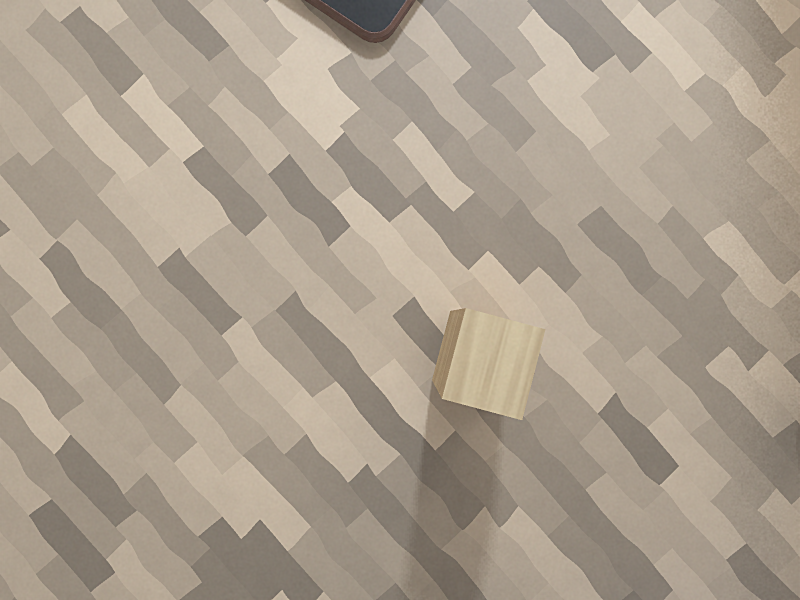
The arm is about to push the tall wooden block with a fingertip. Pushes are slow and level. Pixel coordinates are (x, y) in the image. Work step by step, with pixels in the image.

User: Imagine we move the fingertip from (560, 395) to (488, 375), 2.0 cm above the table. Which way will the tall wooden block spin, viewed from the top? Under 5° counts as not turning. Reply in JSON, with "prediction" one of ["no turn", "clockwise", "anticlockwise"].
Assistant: Center of mass: (481, 358)
Looking along the push, its line passes 0.7 cm left of the center of mass.
Pushing on the left turns it clockwise.
Answer: {"prediction": "clockwise"}
